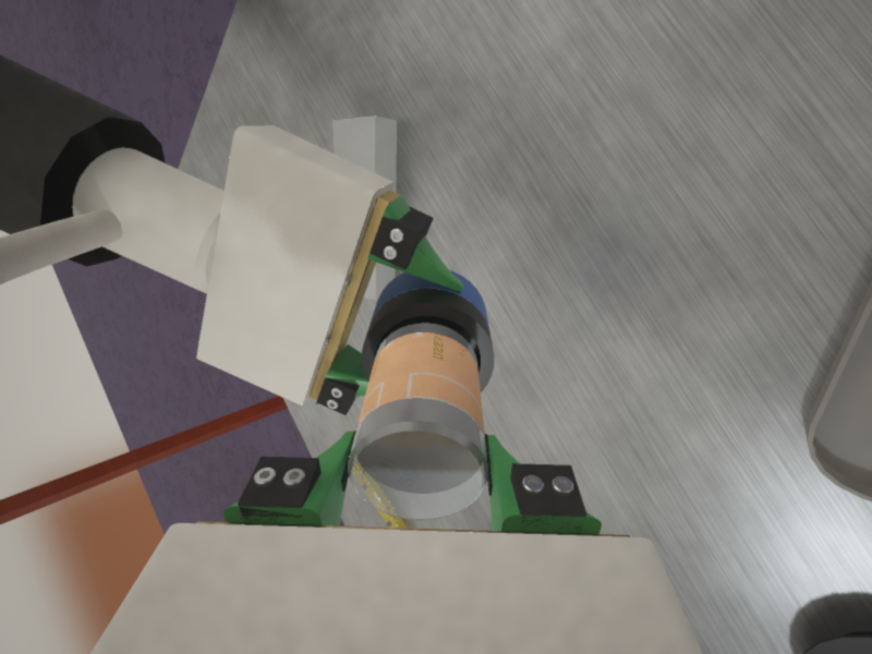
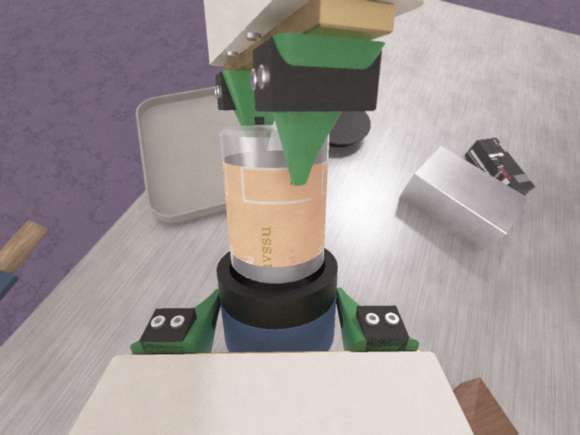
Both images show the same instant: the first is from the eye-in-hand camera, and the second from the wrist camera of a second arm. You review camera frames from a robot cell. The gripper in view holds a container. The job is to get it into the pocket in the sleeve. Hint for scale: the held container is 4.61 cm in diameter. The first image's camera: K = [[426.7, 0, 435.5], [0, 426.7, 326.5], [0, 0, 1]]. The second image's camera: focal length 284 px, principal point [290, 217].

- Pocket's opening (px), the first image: [427, 362]
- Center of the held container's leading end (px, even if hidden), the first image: [426, 365]
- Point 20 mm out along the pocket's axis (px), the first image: [426, 389]
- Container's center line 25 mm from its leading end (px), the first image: [423, 401]
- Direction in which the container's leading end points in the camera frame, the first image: [0.03, -0.50, 0.87]
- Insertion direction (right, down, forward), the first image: [0.02, -0.49, 0.87]
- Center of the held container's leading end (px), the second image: [277, 259]
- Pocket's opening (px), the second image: [277, 262]
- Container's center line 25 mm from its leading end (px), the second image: [276, 213]
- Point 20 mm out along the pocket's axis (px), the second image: [276, 226]
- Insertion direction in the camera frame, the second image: [0.01, 0.93, 0.36]
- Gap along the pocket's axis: 0.0021 m
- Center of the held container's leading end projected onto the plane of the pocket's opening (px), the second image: [277, 263]
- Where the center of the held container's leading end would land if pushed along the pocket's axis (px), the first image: [426, 362]
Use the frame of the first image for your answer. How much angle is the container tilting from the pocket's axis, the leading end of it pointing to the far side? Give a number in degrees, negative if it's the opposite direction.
-1
